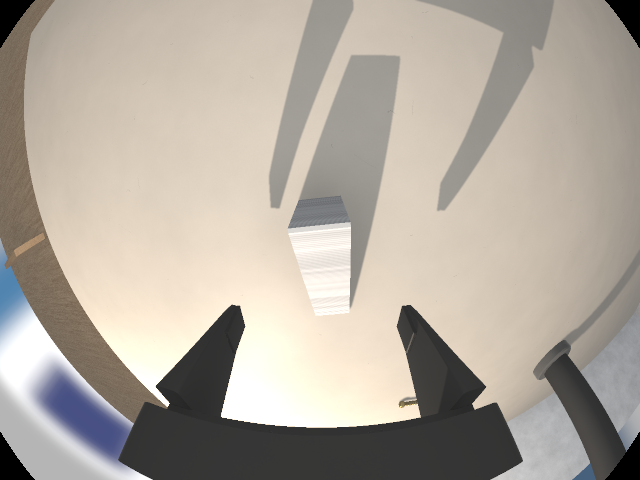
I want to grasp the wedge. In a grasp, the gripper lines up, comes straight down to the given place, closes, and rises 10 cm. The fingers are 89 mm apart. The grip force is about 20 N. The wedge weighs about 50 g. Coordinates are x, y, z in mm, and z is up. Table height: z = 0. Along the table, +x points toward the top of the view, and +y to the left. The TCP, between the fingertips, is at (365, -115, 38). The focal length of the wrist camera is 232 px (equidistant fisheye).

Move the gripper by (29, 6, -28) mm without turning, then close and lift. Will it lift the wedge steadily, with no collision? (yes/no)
yes

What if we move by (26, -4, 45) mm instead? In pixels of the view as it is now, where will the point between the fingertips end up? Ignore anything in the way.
(332, 352)

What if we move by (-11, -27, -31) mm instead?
(360, 299)
